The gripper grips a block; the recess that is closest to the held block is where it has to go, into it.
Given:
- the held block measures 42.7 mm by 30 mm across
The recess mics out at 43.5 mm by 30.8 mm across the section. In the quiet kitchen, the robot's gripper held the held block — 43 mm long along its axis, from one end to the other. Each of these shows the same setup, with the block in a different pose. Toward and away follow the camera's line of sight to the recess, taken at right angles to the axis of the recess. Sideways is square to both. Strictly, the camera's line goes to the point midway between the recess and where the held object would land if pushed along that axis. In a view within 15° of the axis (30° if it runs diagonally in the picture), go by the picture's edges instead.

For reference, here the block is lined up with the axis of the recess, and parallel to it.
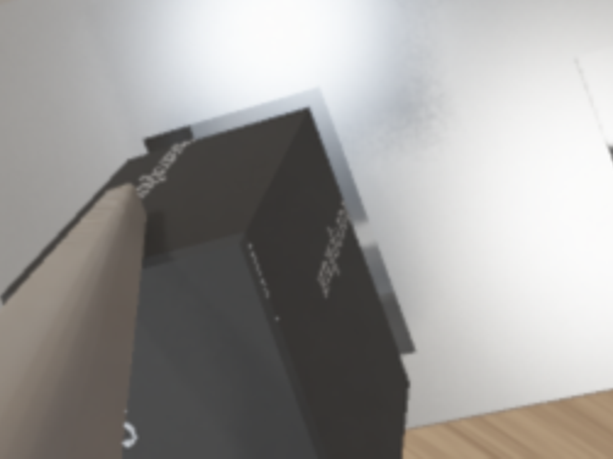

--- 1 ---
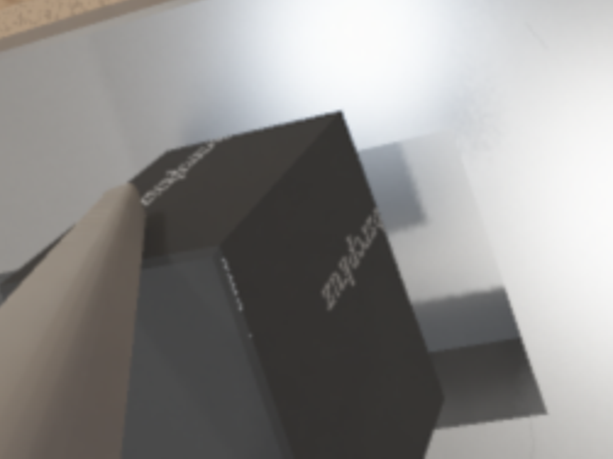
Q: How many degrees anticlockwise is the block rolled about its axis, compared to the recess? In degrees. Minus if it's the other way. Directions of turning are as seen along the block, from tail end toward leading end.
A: 1.3
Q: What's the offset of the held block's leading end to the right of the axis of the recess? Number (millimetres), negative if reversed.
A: -14.3
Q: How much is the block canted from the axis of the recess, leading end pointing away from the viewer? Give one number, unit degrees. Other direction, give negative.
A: -3.3
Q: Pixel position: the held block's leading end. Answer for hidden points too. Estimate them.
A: (301, 265)

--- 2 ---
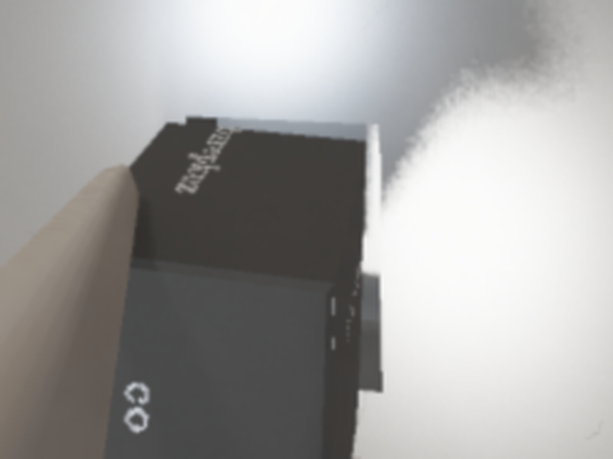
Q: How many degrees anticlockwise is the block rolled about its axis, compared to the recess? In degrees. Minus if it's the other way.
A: -2.8
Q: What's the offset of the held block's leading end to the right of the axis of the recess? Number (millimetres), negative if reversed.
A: -2.2
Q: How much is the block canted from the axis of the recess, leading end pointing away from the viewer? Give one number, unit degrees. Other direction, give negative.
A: 0.0
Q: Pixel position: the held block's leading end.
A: (262, 267)

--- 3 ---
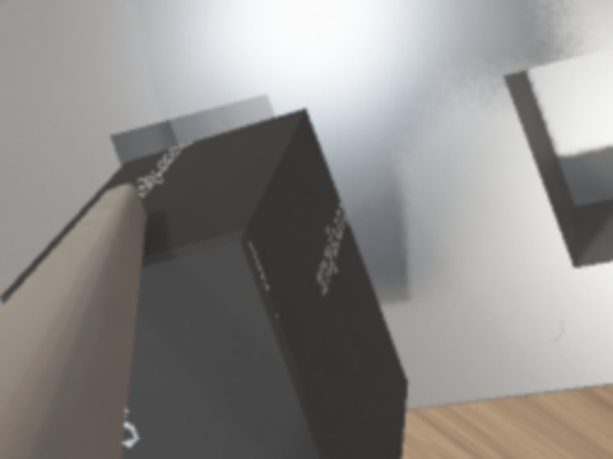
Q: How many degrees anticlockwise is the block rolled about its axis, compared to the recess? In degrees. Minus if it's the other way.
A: 0.4
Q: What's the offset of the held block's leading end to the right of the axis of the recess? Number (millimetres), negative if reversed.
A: 7.0
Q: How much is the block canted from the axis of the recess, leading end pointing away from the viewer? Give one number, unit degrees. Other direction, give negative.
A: 6.3
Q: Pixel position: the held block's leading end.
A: (264, 267)

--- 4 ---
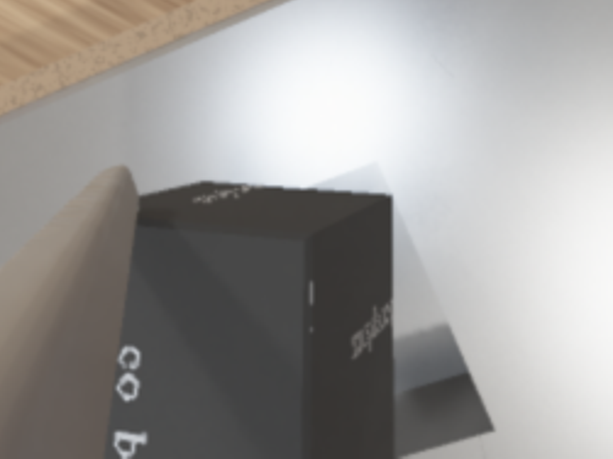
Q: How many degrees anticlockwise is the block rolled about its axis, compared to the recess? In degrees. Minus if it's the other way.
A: -22.2
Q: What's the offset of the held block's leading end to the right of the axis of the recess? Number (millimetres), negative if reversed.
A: -6.2
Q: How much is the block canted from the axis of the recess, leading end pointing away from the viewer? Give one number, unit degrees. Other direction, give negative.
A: 8.9
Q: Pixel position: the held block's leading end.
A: (294, 336)

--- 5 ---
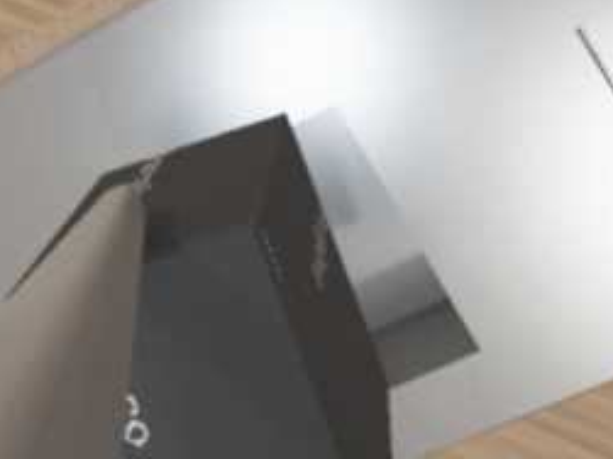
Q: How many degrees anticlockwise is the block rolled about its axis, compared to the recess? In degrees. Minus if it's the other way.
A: -10.2
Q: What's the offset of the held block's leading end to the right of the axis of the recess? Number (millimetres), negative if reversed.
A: -10.7
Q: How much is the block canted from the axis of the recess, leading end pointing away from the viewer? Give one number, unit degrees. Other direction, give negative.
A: 5.2
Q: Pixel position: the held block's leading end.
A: (243, 273)
